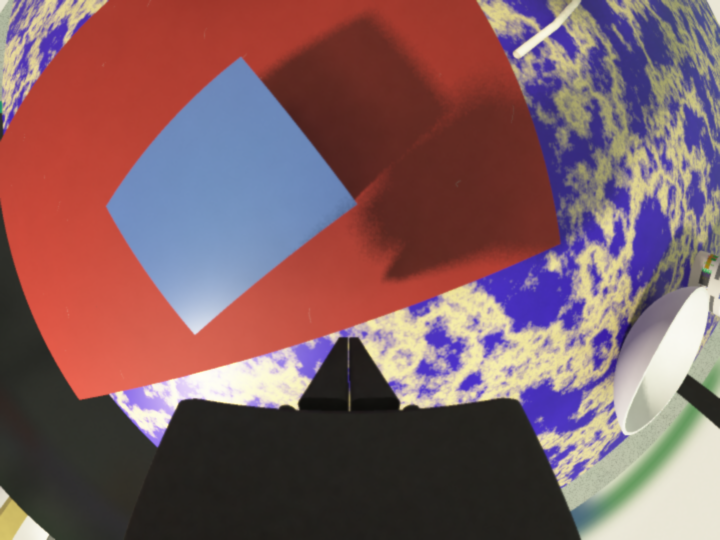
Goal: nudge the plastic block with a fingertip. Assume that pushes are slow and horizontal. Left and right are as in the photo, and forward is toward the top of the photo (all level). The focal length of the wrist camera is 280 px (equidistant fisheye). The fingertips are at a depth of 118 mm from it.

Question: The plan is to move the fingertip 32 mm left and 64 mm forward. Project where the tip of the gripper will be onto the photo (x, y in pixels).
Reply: [265, 188]

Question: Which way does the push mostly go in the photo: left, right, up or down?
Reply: up

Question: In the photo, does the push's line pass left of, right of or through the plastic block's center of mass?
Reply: Right of it

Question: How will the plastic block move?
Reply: It slides, and turns counterclockwise by about 15° (seen from above).
